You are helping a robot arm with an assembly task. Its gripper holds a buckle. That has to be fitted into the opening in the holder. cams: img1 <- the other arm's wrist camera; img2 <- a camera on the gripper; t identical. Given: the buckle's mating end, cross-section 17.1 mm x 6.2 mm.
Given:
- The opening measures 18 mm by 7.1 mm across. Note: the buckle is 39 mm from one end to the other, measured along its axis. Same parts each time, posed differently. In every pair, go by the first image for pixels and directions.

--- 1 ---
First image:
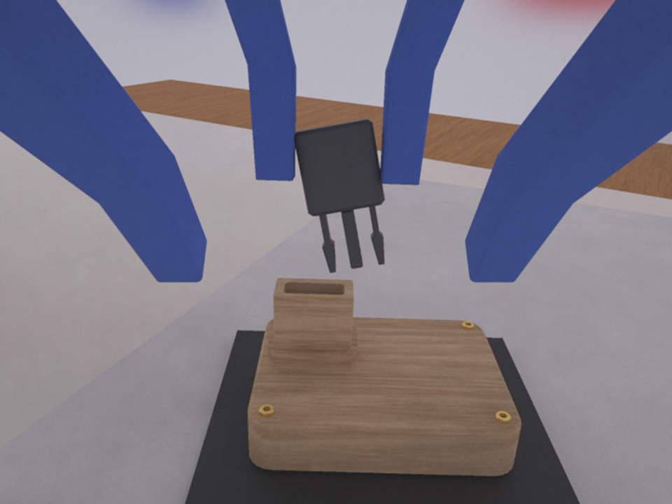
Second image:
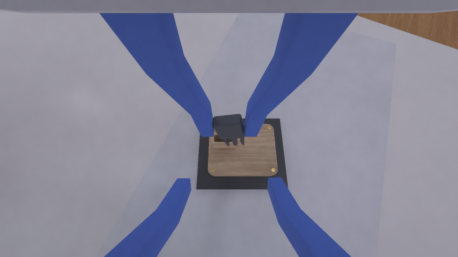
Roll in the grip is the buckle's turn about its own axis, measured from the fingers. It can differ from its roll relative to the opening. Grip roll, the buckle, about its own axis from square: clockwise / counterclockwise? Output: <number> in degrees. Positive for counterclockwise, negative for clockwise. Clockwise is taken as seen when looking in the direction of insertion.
-1.0

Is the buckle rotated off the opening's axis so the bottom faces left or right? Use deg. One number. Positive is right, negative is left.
+12.0

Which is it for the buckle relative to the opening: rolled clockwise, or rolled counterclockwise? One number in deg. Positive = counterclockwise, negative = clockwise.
0.0

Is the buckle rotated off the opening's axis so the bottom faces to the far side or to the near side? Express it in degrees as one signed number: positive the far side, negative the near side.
-9.6

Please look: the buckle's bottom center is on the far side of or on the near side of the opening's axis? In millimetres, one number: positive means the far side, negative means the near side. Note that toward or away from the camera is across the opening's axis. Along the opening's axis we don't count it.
-7.4
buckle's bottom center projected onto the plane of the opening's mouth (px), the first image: [355, 301]

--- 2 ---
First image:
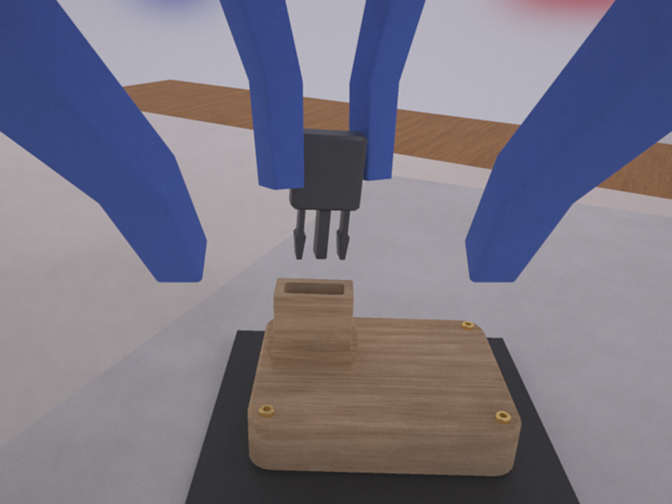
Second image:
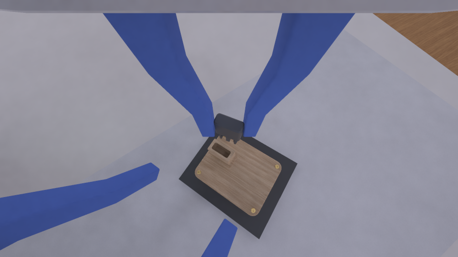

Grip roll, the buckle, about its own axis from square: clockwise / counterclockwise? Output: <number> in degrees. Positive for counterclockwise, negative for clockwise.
-22.4

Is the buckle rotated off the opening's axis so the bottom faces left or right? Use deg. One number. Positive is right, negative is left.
-3.6

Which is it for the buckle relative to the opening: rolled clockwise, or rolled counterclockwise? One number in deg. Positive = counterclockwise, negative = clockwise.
+10.7

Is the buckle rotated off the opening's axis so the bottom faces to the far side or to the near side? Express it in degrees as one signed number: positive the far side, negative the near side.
-0.7

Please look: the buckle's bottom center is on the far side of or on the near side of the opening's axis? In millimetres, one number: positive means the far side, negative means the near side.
+12.2
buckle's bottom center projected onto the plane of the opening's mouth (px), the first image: [319, 270]

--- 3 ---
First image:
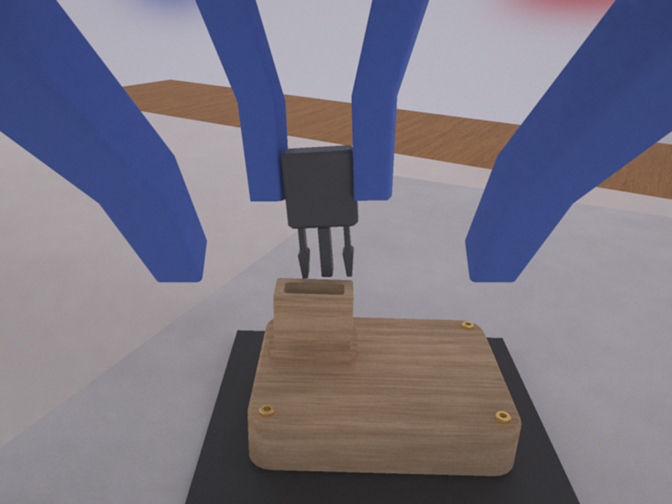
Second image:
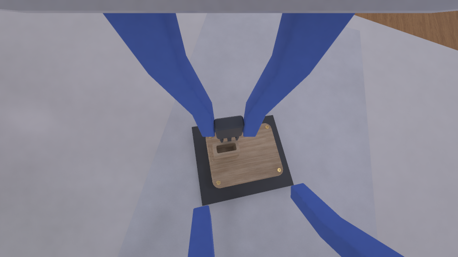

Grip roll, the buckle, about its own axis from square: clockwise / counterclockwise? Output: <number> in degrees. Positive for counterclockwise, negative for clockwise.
+8.6

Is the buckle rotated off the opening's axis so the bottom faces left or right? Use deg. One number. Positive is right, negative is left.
+5.7

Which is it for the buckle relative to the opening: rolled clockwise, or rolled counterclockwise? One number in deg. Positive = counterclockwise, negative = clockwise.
-2.6

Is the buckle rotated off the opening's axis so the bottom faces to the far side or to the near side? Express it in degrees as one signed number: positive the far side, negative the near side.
-2.8

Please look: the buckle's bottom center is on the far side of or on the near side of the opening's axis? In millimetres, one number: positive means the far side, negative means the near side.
+8.1
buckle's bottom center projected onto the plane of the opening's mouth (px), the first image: [327, 276]

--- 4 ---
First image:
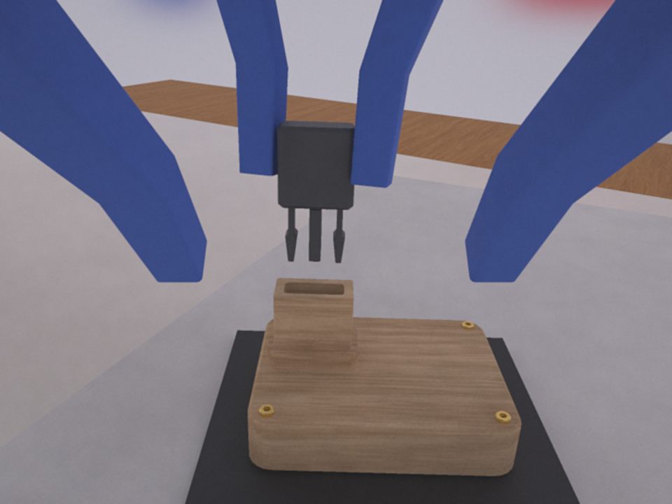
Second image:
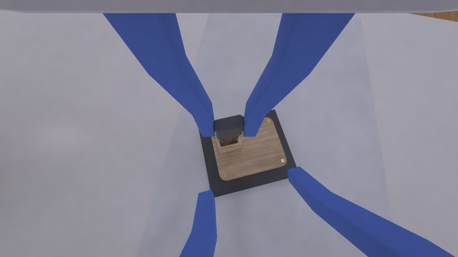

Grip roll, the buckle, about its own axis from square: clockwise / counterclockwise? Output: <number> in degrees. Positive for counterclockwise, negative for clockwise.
+13.7

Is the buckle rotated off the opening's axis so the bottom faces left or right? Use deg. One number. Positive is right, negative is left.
-0.1

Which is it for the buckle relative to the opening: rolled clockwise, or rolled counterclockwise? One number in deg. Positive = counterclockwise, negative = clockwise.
0.0

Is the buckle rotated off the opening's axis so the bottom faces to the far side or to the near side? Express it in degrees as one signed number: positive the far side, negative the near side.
0.0

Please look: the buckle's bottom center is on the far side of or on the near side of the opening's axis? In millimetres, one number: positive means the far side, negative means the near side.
+0.2
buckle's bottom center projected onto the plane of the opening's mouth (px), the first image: [314, 288]
